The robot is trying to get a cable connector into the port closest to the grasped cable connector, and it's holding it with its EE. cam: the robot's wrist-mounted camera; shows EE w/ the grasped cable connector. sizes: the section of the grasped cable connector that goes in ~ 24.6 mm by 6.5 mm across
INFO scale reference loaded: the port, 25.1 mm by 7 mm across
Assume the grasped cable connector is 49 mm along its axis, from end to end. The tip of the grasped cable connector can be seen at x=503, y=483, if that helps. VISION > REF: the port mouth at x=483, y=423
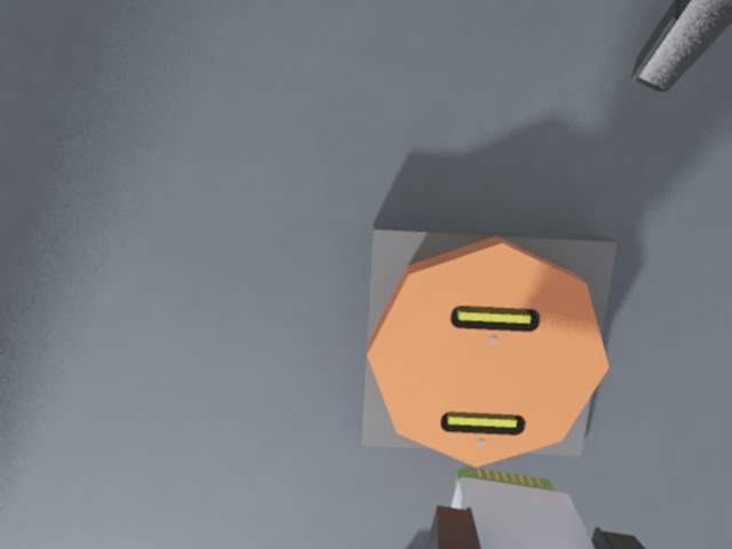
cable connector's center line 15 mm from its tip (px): x=517, y=523
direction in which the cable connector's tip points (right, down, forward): [0.00, -0.29, 0.96]
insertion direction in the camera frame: [0.00, -0.28, 0.96]
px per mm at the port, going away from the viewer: 3.0

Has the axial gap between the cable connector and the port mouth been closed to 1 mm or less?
no
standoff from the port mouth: 29.1 mm
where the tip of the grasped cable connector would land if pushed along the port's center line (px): x=483, y=423
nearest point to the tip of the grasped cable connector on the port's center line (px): x=503, y=483

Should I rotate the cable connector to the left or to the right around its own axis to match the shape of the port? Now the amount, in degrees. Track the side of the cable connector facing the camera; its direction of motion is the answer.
7.1° left

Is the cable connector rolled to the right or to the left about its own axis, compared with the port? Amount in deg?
7.1° right

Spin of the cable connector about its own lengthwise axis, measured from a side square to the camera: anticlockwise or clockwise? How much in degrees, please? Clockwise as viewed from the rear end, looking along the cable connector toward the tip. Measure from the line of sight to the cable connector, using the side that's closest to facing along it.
29.8° clockwise
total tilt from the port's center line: 0.1°
